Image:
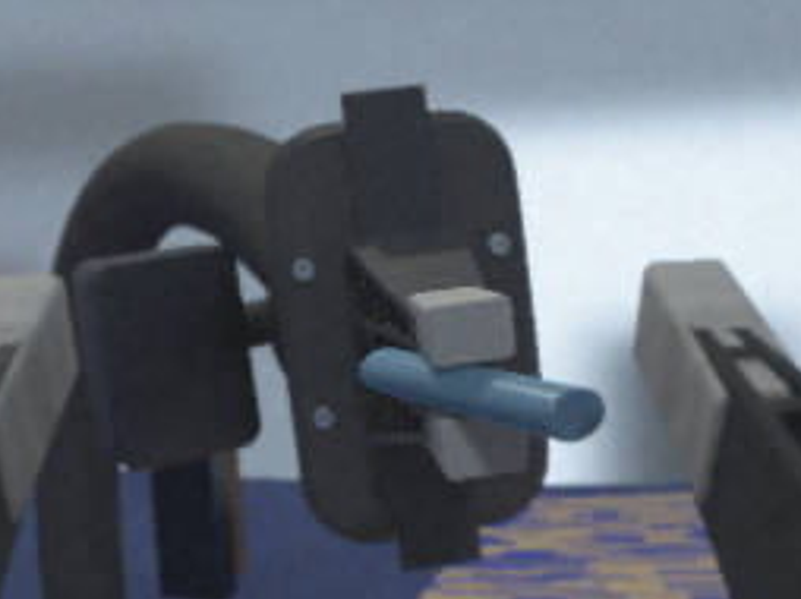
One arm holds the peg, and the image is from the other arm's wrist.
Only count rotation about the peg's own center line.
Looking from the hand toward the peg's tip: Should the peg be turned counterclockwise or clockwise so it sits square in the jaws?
clockwise
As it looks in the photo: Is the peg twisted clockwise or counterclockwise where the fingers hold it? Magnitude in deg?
clockwise, 5°
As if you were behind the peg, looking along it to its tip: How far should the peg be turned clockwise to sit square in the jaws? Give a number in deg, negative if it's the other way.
5
